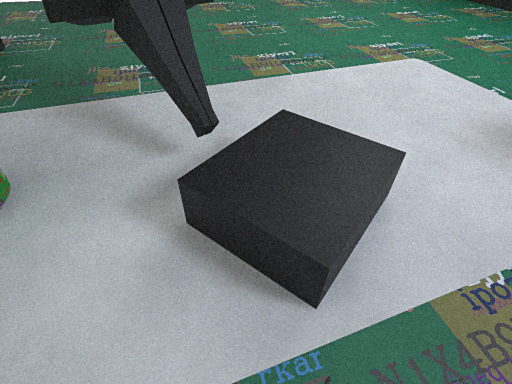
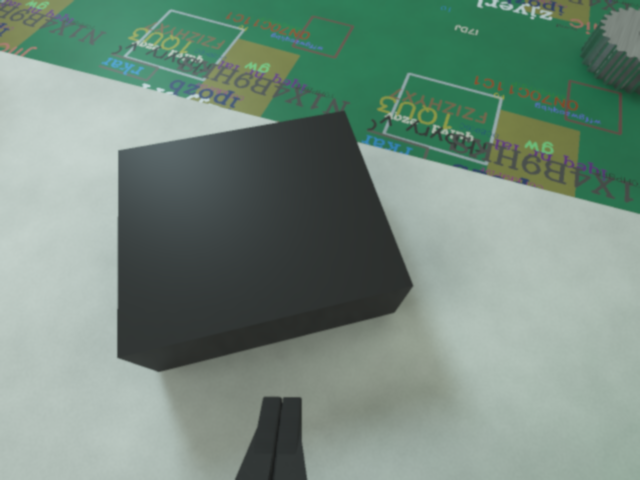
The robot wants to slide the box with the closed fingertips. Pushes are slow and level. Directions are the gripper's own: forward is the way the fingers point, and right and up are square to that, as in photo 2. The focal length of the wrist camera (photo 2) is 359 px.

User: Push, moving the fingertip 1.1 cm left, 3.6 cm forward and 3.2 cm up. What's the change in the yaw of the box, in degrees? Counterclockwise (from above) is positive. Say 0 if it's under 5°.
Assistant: 0
